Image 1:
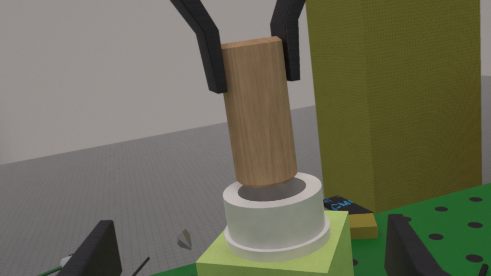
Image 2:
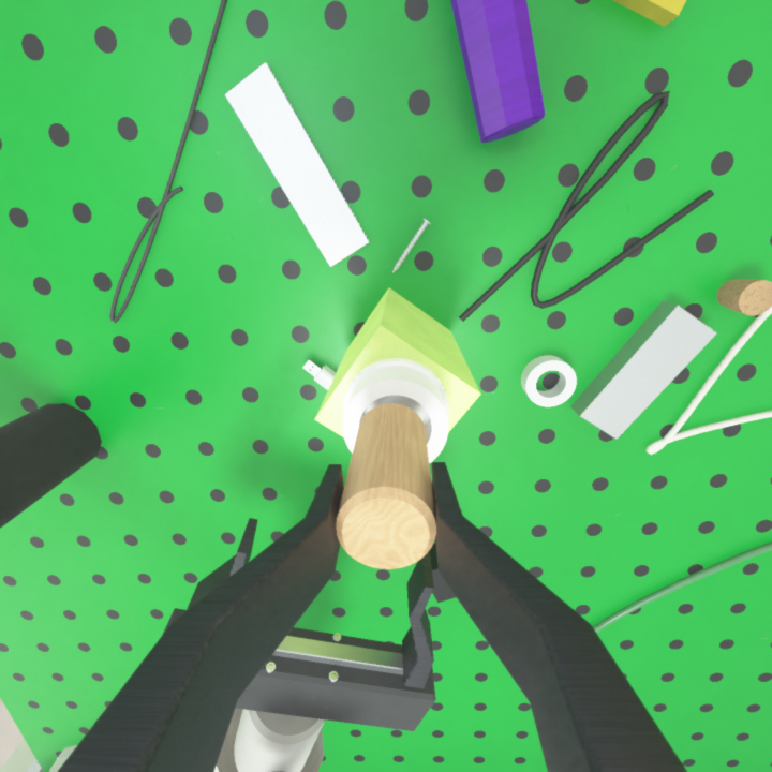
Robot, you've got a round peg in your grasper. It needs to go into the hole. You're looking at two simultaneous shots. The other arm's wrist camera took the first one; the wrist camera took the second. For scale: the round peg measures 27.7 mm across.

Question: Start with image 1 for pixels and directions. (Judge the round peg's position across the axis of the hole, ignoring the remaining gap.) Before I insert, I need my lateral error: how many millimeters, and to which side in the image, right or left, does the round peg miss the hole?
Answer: 1.4 mm, left
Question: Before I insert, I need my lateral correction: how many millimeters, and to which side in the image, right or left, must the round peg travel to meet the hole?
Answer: 1.4 mm, right
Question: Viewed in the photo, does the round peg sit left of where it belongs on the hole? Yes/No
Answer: Yes
